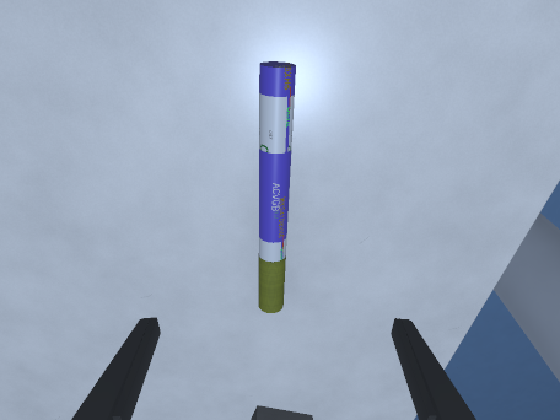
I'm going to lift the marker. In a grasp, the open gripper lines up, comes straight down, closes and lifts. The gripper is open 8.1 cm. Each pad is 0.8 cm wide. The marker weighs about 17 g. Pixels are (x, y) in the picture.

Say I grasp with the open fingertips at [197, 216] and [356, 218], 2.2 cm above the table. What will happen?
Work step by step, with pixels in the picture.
Way in: clear.
Between the pads: nothing. They close 0.6 cm short of it.
Answer: The fingers miss it, and close on air.
